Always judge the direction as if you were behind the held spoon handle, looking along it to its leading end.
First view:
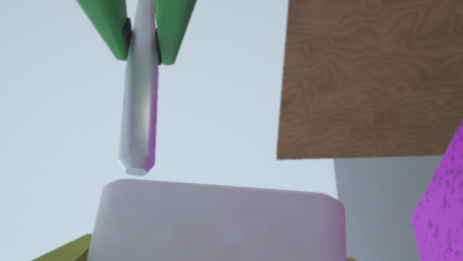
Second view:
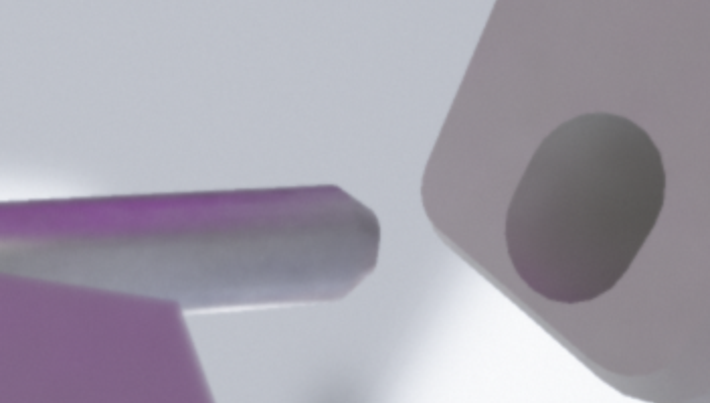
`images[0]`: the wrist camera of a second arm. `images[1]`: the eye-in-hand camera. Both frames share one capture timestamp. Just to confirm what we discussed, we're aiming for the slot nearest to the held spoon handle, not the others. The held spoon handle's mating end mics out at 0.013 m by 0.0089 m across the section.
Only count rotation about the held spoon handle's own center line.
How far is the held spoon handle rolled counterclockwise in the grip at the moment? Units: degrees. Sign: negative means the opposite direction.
+14
